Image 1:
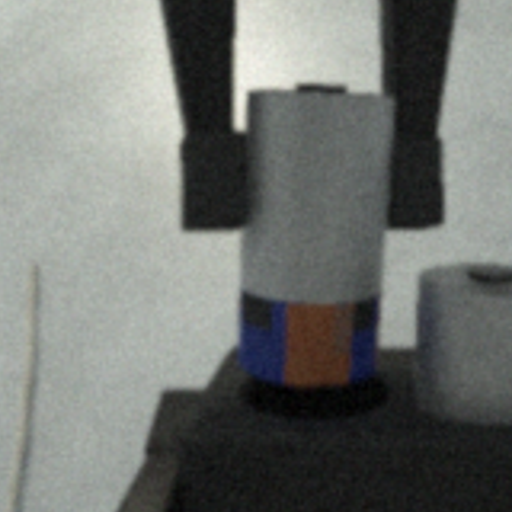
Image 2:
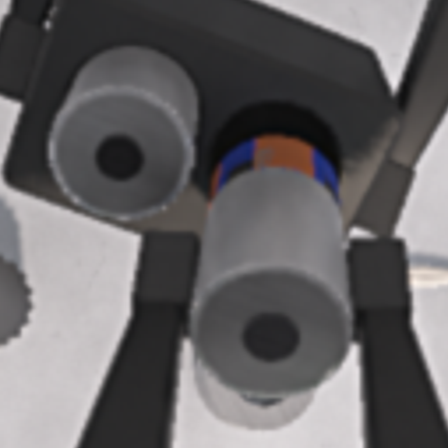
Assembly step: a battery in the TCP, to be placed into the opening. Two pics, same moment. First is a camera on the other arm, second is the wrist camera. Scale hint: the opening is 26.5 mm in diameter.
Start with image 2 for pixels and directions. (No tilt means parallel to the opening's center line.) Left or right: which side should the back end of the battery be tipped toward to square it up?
Right
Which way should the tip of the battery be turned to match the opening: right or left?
Left
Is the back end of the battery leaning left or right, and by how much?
Left, 2.6°
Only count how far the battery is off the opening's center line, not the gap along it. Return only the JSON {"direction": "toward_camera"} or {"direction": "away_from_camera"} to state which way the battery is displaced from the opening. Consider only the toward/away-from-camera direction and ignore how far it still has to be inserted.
{"direction": "away_from_camera"}
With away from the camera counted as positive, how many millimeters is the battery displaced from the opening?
5.2 mm
